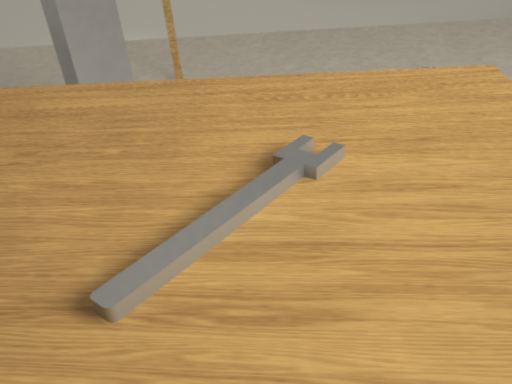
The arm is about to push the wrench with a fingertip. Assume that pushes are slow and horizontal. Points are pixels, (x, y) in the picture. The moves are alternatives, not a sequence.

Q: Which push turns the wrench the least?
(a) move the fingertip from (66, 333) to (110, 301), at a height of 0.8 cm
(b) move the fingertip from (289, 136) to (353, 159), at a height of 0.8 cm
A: (a)

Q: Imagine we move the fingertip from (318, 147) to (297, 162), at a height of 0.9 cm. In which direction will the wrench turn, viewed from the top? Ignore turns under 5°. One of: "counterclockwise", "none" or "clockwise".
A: none

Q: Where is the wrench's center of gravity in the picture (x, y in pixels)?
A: (246, 202)

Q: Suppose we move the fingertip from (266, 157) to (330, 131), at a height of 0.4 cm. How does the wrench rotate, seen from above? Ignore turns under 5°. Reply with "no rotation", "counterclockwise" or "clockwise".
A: no rotation
